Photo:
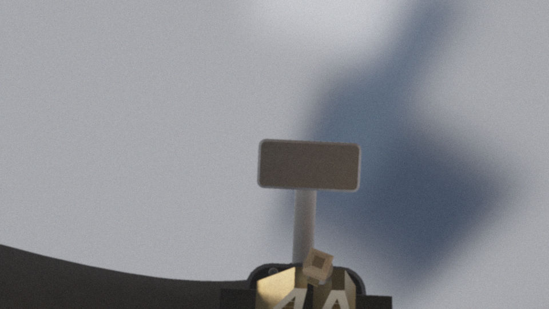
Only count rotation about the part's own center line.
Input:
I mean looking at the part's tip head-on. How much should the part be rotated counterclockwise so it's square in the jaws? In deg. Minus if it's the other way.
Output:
19
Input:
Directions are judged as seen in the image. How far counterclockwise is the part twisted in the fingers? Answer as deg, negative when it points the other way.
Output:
-19
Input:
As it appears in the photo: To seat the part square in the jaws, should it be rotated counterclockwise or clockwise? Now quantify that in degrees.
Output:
19 deg counterclockwise
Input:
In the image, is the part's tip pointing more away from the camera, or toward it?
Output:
Toward
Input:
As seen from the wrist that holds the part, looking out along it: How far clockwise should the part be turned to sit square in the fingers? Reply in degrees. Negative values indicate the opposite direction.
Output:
19
